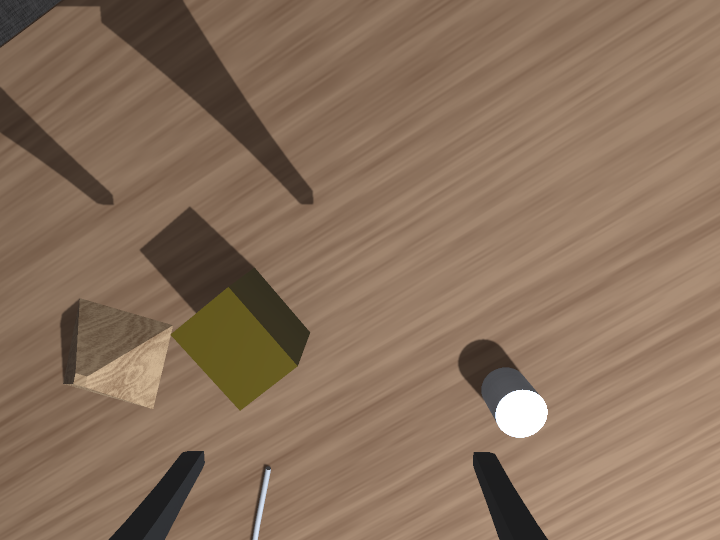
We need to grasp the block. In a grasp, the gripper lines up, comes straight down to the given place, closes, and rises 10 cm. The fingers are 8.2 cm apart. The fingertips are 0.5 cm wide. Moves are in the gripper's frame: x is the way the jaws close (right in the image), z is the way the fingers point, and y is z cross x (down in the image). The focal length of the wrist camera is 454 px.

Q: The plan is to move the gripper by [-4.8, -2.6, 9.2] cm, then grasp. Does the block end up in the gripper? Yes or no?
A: No

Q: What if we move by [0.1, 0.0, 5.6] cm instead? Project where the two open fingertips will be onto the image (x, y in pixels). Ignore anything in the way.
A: [252, 380] and [445, 380]

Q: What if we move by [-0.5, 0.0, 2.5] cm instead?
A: [214, 416] and [442, 417]

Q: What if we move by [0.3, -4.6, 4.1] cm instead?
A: [241, 281] and [459, 281]
